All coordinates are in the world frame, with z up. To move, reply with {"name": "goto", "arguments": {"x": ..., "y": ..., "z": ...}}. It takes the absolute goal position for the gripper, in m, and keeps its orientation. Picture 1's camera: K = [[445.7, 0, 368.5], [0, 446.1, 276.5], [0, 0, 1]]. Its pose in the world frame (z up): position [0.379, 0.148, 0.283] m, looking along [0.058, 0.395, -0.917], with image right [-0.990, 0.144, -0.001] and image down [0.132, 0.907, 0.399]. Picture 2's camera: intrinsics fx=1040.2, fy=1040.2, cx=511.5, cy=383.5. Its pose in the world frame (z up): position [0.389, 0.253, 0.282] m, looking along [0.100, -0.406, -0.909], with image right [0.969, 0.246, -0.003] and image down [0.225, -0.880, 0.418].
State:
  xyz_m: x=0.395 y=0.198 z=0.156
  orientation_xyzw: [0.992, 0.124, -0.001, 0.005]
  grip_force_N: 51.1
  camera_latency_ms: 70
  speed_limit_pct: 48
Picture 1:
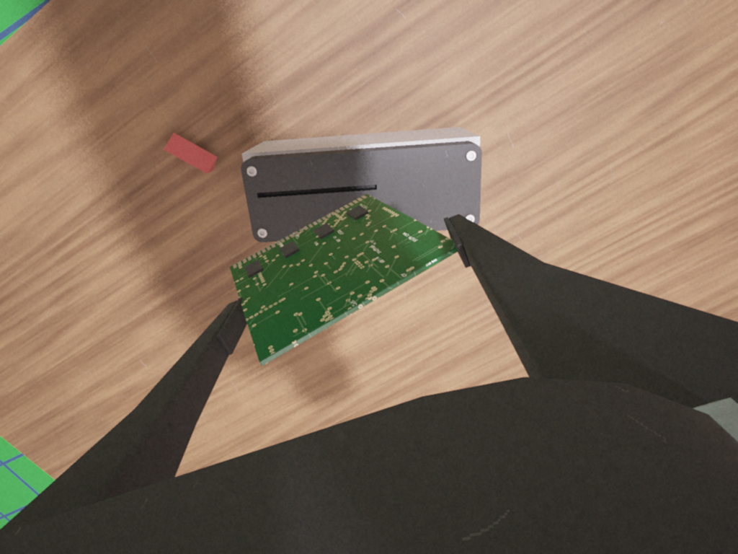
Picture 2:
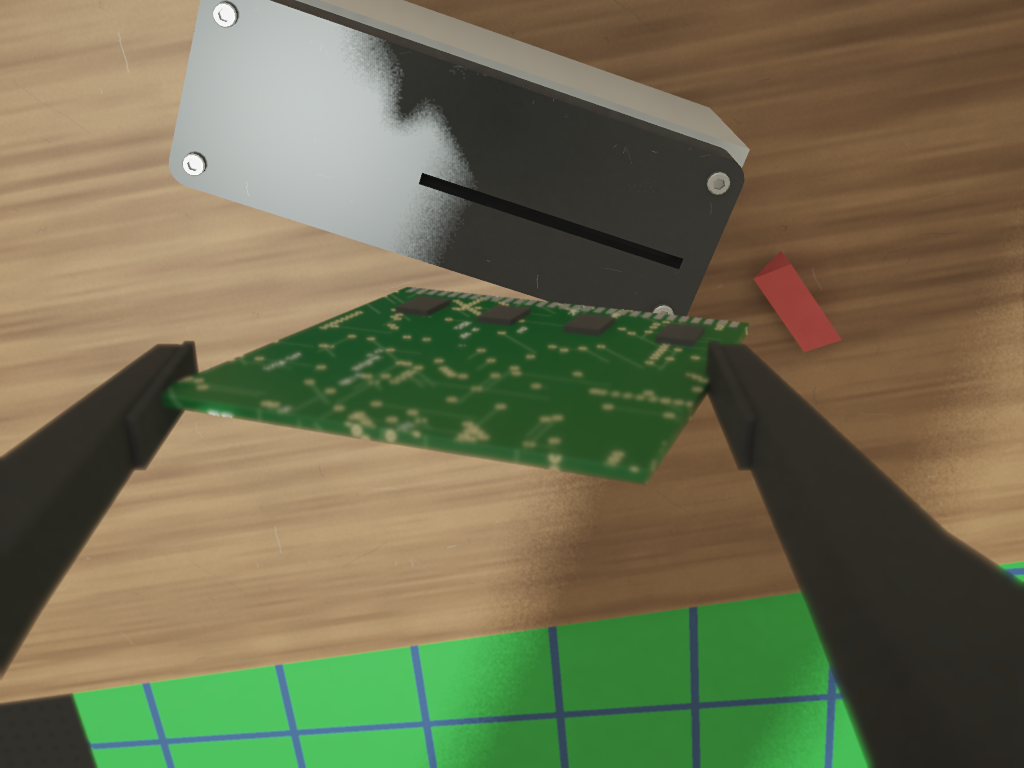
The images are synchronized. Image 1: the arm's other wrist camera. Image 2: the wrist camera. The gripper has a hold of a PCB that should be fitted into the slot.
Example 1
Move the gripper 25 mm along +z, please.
{"name": "goto", "arguments": {"x": 0.395, "y": 0.198, "z": 0.181}}
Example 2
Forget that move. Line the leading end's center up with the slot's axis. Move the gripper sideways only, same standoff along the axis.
{"name": "goto", "arguments": {"x": 0.395, "y": 0.196, "z": 0.156}}
